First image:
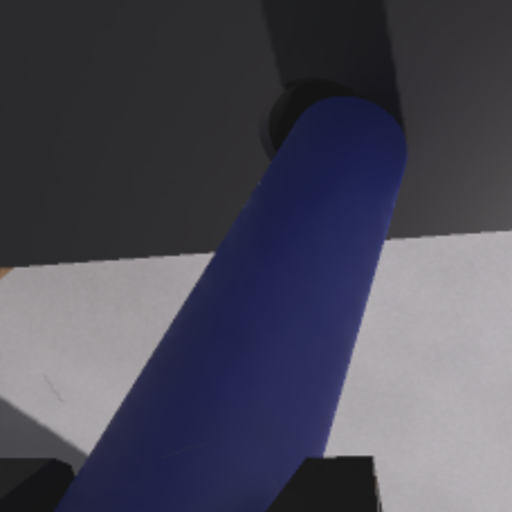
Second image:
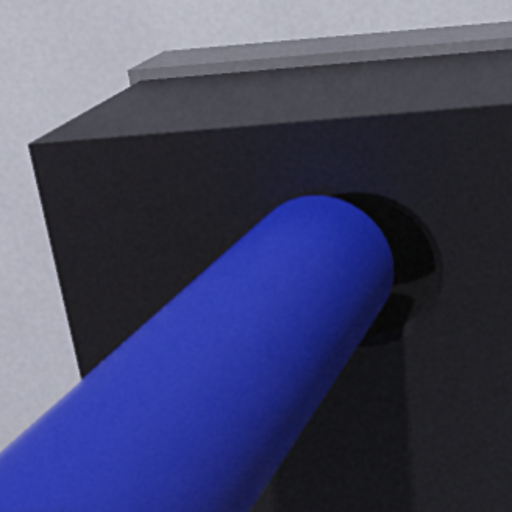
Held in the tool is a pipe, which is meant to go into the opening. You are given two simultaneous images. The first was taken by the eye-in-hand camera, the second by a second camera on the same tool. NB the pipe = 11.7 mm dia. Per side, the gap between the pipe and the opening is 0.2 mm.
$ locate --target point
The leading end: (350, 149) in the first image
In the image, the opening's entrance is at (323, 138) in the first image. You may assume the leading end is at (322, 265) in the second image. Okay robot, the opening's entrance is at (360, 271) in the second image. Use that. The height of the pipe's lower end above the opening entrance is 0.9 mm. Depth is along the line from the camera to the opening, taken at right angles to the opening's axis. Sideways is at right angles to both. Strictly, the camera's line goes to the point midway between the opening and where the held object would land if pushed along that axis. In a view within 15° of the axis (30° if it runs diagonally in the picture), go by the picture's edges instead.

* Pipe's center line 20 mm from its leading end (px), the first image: (308, 244)
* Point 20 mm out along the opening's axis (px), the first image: (245, 233)
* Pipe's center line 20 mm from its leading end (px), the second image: (231, 370)
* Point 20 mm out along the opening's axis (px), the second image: (319, 374)
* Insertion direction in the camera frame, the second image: [0.00, -0.32, 0.95]
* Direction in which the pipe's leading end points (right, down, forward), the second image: [0.13, -0.32, 0.94]
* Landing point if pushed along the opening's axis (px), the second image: (324, 261)
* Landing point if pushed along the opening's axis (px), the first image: (352, 145)
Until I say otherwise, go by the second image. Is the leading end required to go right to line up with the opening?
Yes
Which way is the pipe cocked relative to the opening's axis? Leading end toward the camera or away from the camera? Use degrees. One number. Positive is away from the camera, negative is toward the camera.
-3.6
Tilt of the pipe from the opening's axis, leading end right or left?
Right
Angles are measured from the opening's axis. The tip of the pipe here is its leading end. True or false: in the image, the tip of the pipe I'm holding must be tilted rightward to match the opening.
False
